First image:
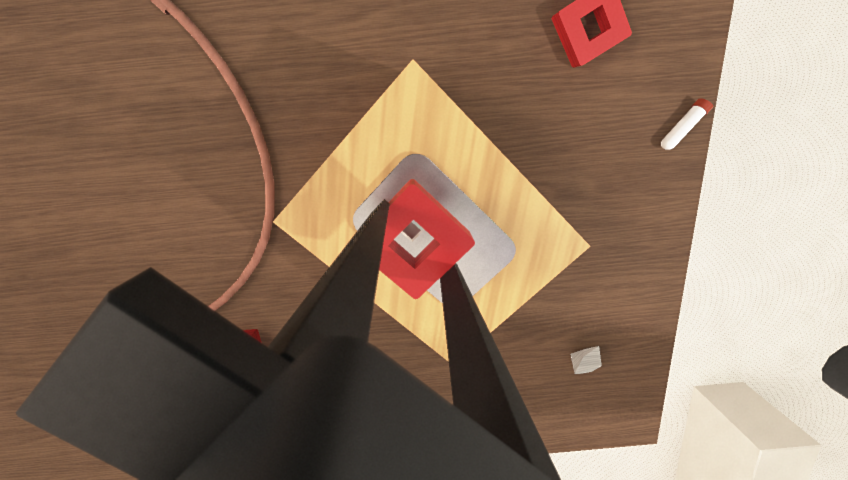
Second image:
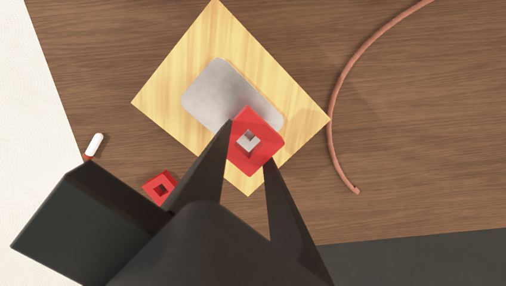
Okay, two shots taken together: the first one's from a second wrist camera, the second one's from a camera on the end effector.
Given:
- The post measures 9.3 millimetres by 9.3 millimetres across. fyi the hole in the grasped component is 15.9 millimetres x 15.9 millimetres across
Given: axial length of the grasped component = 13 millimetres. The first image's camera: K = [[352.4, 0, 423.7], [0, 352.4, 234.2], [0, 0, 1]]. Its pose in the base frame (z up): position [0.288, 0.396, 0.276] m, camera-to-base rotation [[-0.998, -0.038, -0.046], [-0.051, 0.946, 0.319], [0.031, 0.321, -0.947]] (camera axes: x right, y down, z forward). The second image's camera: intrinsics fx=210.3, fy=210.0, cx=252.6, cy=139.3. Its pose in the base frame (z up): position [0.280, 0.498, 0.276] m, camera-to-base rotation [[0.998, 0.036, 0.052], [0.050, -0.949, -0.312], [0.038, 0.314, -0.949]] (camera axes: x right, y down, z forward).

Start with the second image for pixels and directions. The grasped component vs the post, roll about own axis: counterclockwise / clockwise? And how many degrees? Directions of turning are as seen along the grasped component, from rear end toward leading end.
0.0°
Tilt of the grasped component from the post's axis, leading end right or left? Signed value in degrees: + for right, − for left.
0.0
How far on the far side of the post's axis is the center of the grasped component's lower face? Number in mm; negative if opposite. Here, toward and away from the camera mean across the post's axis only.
0.6
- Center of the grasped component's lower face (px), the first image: (414, 235)
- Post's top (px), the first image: (411, 230)
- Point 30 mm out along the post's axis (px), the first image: (411, 253)
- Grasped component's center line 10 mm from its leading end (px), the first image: (414, 242)
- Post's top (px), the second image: (249, 134)
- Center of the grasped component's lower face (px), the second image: (248, 138)
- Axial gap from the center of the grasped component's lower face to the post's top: 8.8 mm
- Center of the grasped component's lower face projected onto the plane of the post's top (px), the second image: (248, 135)
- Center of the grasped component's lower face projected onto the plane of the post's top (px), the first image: (414, 229)
